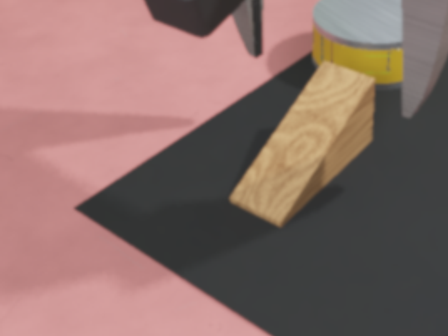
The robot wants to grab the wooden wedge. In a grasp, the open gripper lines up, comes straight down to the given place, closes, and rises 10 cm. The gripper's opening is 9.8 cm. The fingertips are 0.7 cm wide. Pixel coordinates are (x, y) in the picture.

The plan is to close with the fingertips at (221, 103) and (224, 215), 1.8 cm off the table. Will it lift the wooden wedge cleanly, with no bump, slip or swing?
No.
